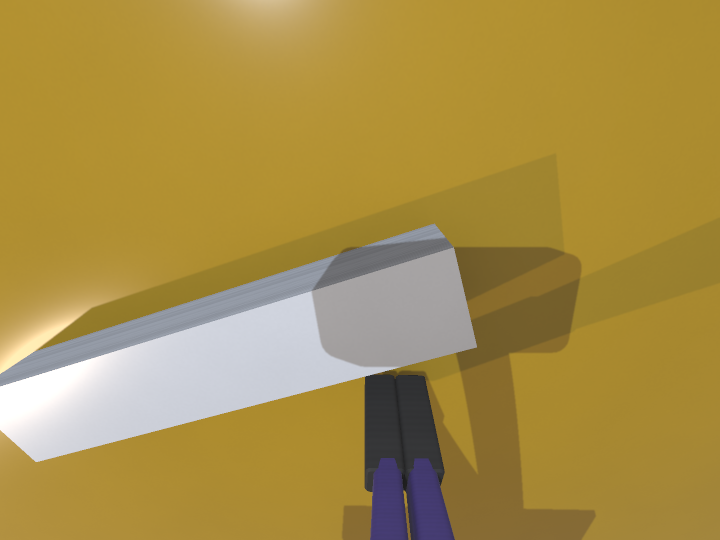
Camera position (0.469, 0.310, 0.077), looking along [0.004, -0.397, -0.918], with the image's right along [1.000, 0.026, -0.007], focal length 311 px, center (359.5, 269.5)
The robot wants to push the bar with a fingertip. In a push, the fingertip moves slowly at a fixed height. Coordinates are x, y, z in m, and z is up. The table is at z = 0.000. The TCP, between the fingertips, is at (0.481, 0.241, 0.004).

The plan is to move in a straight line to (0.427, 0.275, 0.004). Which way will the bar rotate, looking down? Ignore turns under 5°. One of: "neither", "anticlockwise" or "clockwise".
anticlockwise
